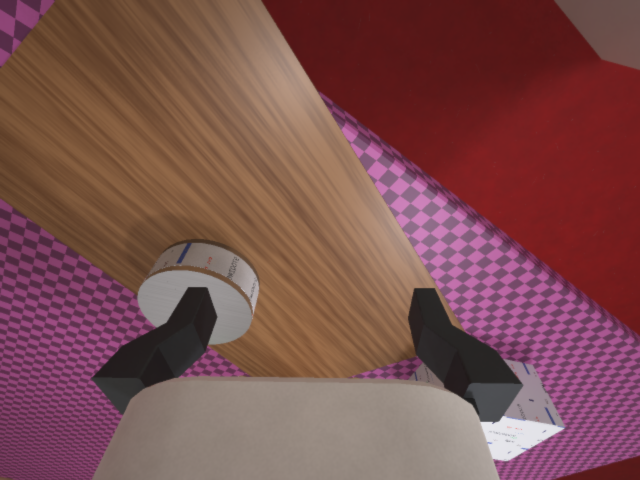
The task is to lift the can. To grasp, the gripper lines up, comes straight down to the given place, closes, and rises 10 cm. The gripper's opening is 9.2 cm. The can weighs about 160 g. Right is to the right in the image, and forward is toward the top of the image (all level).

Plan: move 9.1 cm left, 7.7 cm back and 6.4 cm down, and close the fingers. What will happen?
It's held firmly, and lifts cleanly.

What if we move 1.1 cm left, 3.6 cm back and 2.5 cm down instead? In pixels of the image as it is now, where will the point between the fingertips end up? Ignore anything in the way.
[295, 311]

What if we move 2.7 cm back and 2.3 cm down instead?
[313, 304]

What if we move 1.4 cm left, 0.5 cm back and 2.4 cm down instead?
[287, 274]

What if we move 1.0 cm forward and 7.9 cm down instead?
[317, 197]

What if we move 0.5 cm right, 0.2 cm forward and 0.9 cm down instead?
[322, 286]

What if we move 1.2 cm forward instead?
[310, 286]

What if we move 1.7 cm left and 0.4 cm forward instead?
[272, 296]

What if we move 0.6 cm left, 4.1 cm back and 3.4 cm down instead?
[304, 305]
